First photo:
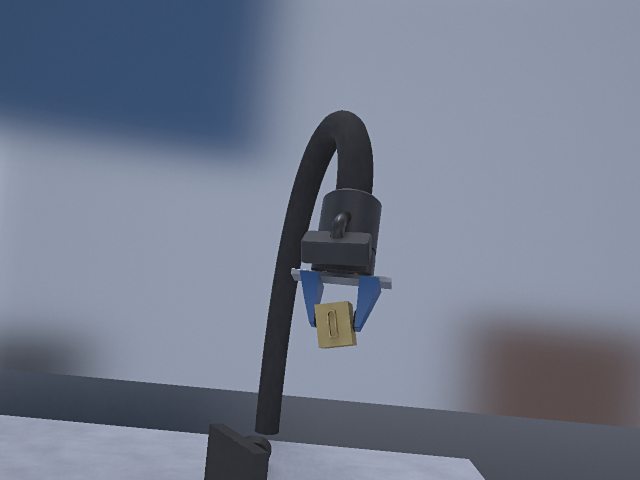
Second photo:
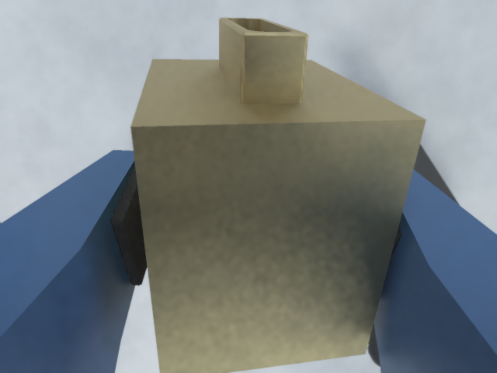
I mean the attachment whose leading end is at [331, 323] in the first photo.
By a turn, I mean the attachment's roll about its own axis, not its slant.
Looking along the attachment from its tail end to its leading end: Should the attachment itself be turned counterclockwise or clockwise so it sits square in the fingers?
counterclockwise
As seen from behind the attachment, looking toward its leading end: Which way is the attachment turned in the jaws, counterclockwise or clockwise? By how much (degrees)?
clockwise, 12°
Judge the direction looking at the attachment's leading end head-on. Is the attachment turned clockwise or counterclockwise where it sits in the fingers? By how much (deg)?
counterclockwise, 12°
